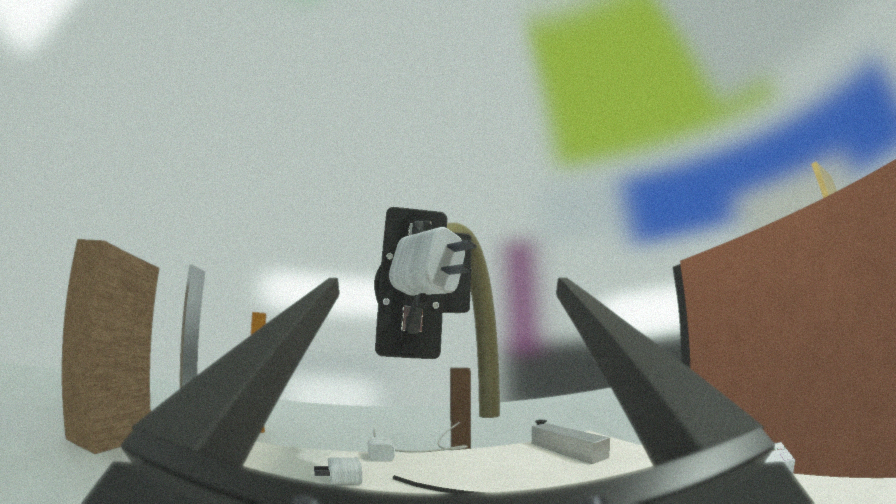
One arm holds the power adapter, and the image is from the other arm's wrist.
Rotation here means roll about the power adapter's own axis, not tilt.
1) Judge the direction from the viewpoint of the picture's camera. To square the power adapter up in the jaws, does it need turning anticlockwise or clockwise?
Anticlockwise

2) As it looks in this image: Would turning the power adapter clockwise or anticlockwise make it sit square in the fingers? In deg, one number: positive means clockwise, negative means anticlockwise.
-14
